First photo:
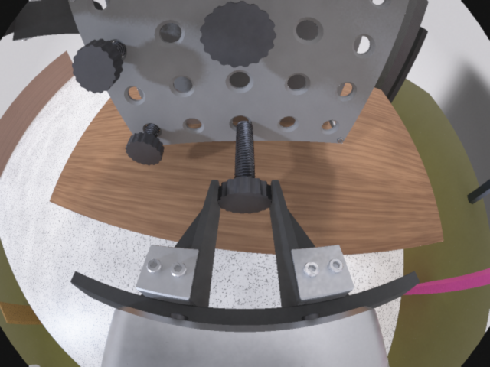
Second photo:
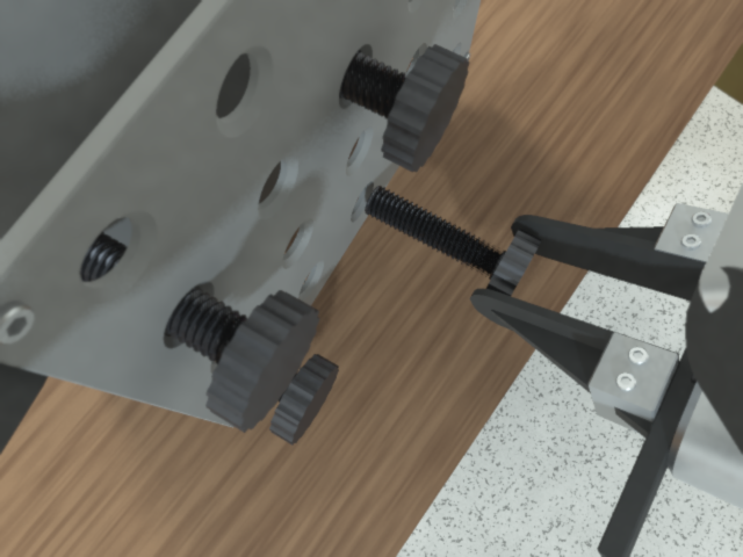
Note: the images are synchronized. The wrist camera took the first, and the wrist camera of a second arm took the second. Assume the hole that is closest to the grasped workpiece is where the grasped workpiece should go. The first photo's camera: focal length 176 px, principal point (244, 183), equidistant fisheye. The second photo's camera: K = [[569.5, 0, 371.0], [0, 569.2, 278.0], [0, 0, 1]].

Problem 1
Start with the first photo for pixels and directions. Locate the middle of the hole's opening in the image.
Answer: (240, 123)
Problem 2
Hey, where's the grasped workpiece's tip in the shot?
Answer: (244, 126)
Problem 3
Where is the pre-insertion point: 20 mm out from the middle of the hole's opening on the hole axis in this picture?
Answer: (240, 144)
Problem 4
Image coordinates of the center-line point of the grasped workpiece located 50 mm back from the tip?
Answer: (244, 189)
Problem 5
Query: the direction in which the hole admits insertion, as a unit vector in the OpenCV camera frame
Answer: [-0.02, -0.88, 0.47]
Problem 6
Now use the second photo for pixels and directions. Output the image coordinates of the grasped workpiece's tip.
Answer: (372, 199)
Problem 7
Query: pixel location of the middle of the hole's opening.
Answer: (362, 202)
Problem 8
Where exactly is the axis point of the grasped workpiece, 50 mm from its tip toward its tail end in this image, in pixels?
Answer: (496, 264)
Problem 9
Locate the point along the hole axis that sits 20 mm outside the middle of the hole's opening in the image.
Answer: (410, 227)
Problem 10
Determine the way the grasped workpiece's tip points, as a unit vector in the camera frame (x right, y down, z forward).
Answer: [-0.86, -0.48, 0.19]
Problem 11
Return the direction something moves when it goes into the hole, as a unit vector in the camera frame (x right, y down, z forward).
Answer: [-0.87, -0.47, 0.16]
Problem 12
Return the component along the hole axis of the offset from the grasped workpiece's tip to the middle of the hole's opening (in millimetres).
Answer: 2.6 mm
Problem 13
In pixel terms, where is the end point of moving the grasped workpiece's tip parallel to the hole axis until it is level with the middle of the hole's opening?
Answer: (366, 196)
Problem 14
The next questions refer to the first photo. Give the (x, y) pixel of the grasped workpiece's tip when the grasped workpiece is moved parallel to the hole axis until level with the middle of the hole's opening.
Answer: (244, 123)
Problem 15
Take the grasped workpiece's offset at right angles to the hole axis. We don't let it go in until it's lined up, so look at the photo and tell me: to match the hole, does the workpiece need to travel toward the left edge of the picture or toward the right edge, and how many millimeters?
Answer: Toward the left edge, 2.8 mm
